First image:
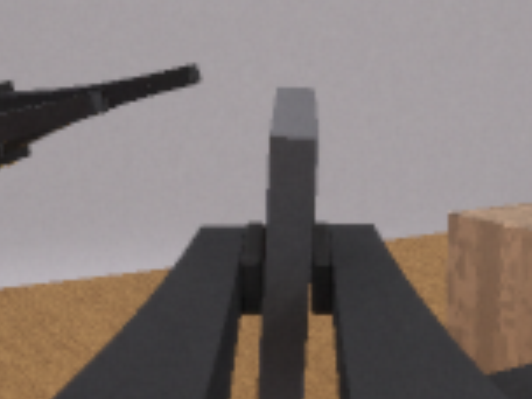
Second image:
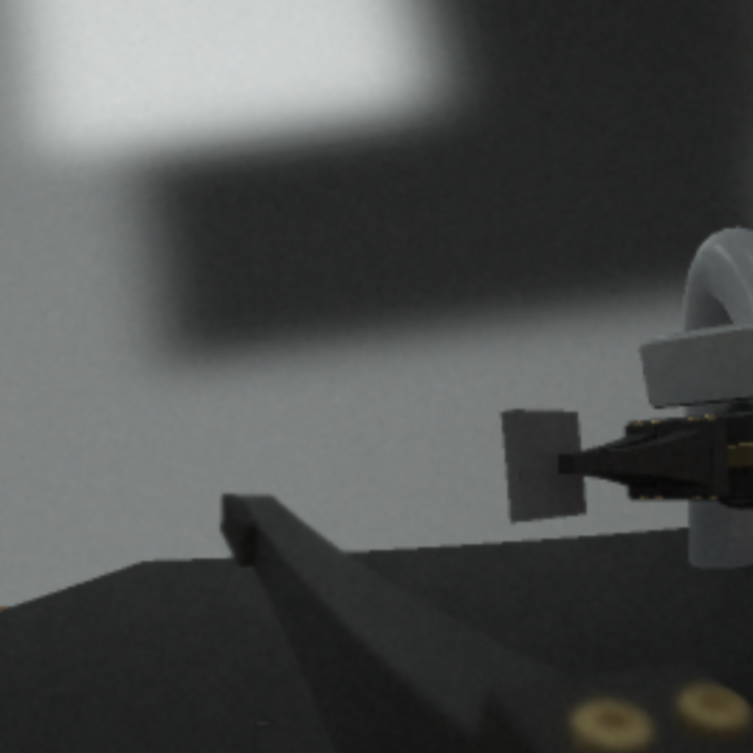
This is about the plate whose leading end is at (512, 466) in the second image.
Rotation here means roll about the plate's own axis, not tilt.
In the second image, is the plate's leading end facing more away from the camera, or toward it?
toward

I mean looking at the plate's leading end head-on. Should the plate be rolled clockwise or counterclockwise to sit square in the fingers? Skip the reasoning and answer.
clockwise
